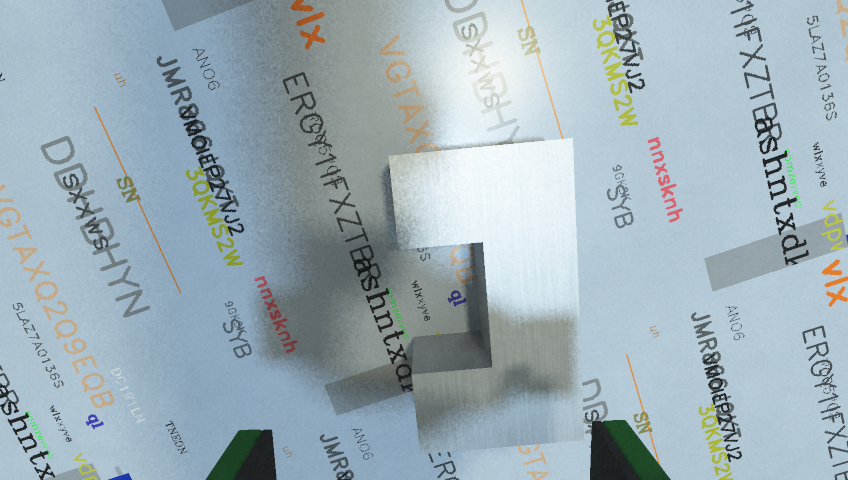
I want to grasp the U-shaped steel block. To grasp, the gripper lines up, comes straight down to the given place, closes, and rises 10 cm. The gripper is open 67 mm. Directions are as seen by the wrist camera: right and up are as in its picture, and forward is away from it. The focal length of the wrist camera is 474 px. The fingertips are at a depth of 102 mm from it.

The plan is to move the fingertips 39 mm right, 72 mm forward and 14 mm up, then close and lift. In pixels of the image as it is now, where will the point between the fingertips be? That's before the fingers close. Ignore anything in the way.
(535, 338)

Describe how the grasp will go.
A finger hits the U-shaped steel block on the way in.

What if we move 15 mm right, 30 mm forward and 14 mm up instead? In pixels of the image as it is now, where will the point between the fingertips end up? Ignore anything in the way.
(486, 369)

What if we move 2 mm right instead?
(441, 472)
